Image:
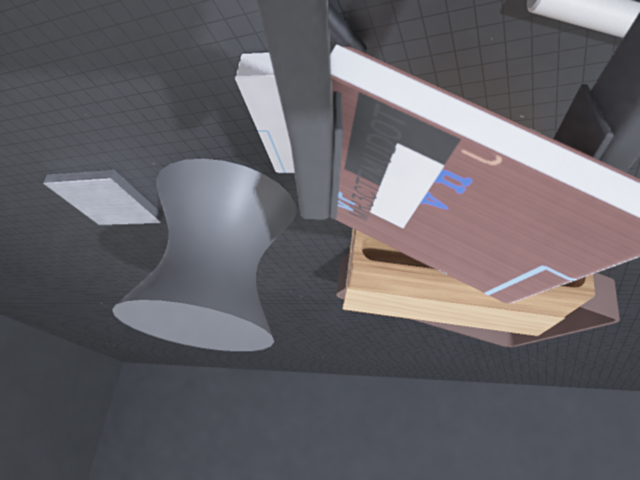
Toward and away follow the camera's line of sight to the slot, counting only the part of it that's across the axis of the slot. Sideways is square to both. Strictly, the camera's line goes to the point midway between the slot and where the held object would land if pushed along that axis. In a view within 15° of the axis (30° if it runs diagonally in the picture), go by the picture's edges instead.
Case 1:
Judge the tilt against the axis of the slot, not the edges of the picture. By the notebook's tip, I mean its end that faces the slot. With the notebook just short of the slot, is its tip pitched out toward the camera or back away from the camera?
Back away from the camera

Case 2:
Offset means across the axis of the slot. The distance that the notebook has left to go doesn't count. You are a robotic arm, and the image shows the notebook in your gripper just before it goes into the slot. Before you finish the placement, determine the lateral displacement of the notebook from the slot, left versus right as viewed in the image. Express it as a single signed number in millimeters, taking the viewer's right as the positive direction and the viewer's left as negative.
-21.0 mm

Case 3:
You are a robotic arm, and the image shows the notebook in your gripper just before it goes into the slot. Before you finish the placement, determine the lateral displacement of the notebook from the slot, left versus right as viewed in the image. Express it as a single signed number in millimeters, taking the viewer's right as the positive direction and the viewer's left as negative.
-21.0 mm

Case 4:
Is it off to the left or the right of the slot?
left

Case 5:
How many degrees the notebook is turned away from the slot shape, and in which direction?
19° clockwise

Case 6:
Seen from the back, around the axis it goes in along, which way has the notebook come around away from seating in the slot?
Clockwise

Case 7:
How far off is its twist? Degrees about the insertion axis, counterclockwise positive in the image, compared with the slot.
-19

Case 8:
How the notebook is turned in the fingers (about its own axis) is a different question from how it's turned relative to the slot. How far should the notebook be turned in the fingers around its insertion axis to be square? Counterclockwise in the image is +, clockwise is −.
27°

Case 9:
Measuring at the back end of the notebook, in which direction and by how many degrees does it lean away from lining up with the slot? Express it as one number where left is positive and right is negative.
-6°

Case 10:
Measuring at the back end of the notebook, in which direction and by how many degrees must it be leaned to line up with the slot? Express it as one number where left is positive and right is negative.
+6°
